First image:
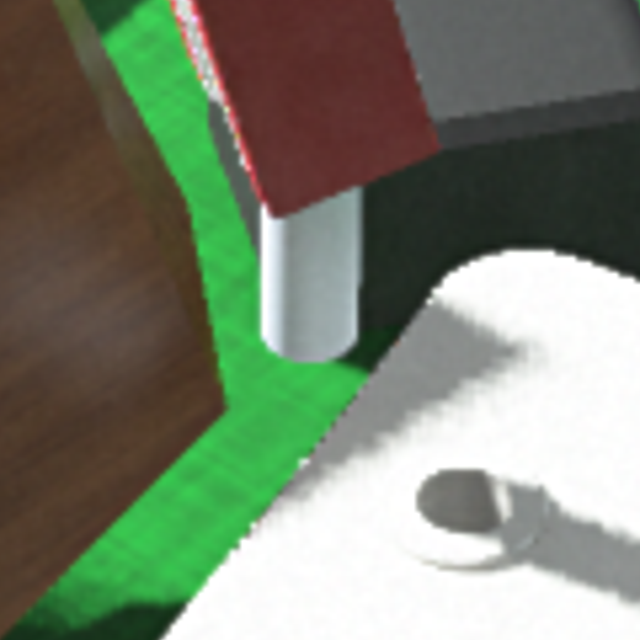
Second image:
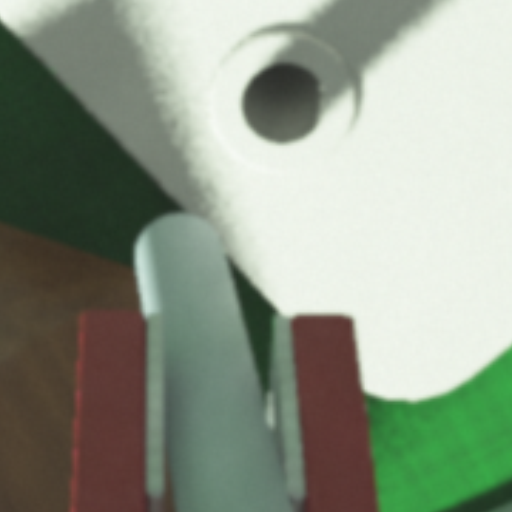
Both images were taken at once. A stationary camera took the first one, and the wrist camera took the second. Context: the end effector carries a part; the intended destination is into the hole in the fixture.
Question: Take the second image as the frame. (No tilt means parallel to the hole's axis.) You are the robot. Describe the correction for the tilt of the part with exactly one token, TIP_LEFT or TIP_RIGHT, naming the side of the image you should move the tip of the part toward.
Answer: TIP_RIGHT
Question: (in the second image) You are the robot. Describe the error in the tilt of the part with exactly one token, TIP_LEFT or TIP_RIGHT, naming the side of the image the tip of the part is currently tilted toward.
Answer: TIP_LEFT
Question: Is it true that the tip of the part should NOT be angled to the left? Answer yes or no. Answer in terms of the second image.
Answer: yes
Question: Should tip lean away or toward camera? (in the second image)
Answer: away
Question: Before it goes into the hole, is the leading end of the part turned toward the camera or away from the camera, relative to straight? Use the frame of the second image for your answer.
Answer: toward
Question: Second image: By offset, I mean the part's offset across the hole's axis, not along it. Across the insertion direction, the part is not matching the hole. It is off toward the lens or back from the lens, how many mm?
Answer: Back from the lens, 8.7 mm.
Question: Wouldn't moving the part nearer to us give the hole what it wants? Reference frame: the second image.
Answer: Yes
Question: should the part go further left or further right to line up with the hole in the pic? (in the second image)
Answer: further right
